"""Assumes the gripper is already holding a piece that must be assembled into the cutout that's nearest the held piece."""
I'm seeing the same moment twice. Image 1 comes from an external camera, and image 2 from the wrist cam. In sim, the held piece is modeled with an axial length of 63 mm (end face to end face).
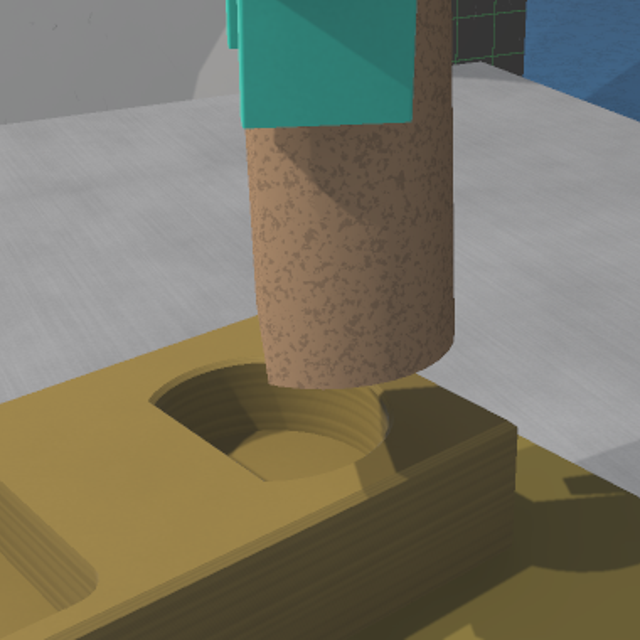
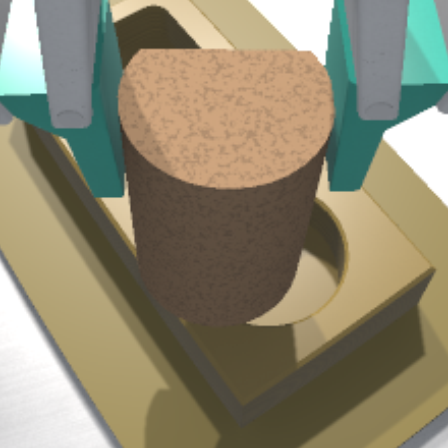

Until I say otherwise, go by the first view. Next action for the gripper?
Tilt the piece's tail end 2 degrees nearer to the camera, pivoting on its leading end. Roll it 33 degrees anticlockwise, as seen from its tail end. Move the piece 11.6 mm to the left and 13.1 mm further from the camera. Then slide it straight in.
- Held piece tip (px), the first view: (331, 335)
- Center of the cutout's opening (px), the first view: (267, 412)
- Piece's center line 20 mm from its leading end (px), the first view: (326, 223)
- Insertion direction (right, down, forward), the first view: [0.02, 0.93, 0.36]
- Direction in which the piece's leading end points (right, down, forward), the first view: [0.05, 0.94, 0.32]
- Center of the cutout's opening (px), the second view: (267, 251)
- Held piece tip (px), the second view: (218, 251)
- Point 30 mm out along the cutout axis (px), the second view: (272, 199)
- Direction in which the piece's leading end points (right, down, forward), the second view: [-0.03, 0.58, 0.81]
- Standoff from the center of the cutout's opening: 22.0 mm
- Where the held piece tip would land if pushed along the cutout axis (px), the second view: (219, 286)
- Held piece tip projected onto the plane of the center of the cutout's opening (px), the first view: (332, 448)
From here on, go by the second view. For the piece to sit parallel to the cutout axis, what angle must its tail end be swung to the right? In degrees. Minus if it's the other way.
-2
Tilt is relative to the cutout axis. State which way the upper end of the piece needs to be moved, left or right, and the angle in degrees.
Left, 2 degrees
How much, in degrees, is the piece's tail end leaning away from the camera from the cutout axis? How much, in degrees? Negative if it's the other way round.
+2
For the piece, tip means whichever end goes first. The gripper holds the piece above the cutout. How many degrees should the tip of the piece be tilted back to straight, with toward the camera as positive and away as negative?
-2°
